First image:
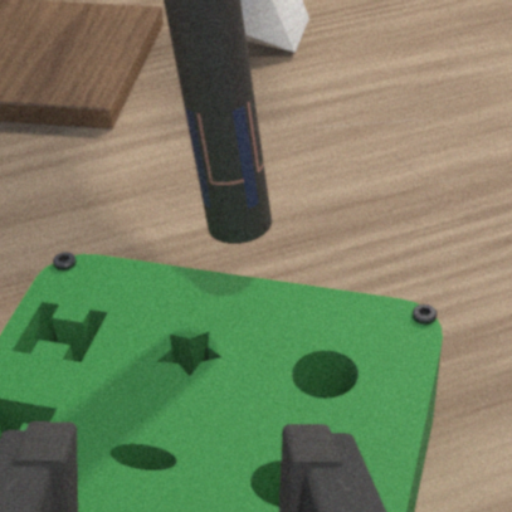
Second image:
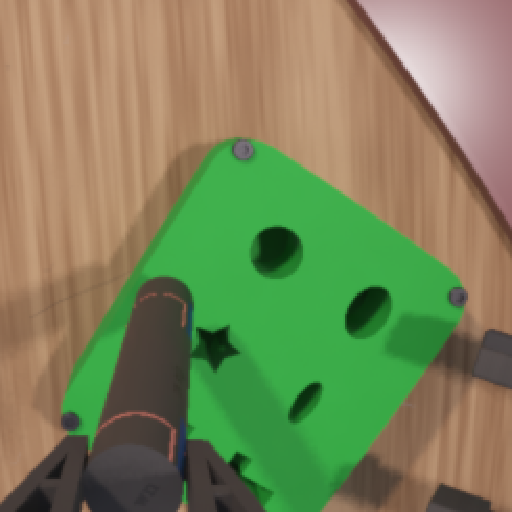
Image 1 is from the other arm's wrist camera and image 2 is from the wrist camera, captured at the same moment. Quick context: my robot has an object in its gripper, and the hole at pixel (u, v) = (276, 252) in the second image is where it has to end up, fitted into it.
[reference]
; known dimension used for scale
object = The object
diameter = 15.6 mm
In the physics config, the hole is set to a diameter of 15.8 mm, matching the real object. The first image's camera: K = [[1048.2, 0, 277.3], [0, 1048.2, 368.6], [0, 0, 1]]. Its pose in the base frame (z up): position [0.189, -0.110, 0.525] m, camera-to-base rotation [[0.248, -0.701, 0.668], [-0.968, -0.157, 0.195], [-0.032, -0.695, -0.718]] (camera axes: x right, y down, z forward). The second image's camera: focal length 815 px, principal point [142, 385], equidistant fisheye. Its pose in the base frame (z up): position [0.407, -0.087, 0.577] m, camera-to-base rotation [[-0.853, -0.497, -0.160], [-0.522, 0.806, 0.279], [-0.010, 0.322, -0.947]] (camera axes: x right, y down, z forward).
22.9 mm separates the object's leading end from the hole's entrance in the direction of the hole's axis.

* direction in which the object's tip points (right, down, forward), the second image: [0.07, -0.38, 0.92]
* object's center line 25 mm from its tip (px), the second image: [159, 334]
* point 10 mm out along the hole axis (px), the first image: [325, 343]
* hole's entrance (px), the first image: [325, 373]
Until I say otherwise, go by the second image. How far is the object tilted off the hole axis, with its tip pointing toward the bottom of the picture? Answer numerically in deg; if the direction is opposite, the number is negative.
-4
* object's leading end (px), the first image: [239, 224]
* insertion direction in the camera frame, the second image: [0.01, -0.32, 0.95]
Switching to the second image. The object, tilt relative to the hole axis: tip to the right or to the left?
right
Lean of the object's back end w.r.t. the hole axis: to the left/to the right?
left
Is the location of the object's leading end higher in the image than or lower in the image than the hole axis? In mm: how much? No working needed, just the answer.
10.3 mm lower
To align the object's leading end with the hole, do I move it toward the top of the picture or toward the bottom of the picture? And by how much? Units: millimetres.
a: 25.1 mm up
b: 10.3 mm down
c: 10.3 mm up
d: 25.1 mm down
c
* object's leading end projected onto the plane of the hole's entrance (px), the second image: [163, 286]
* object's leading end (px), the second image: [164, 304]
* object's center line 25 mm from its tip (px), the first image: [224, 133]
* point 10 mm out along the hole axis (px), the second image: [282, 258]
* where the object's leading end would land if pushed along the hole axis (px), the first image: [245, 295]
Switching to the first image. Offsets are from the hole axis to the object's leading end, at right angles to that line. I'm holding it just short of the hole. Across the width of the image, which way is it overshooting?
To the left.
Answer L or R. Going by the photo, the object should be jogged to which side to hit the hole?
R
